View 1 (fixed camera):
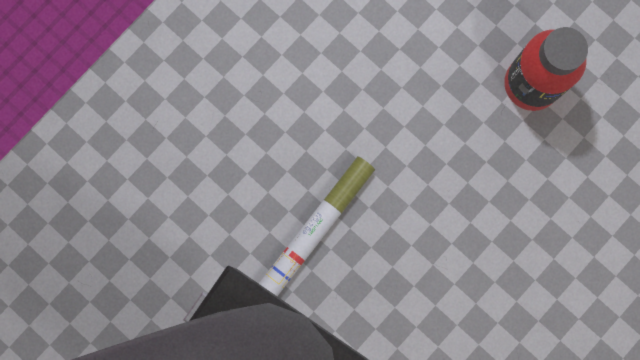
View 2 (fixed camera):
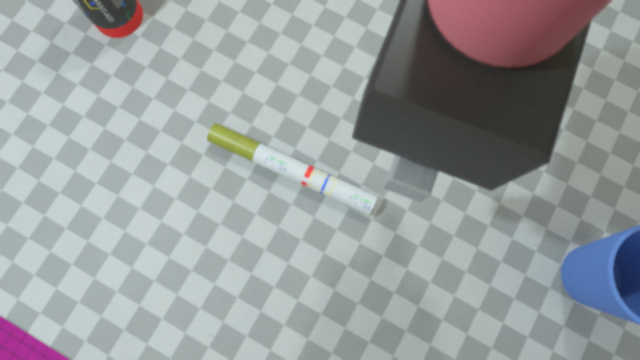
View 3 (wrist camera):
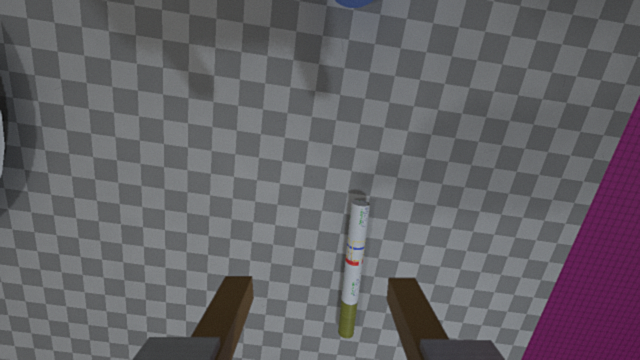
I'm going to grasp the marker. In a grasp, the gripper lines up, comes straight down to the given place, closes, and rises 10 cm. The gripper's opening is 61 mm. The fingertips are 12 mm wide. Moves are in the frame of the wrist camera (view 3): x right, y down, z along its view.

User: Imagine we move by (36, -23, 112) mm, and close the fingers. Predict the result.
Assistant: It's held firmly, and lifts cleanly.

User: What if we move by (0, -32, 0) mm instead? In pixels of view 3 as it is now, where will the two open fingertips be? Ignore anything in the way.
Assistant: (253, 215) and (386, 217)

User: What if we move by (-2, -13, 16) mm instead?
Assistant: (258, 248) and (375, 249)

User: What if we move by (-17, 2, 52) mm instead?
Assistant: (247, 255) and (340, 256)
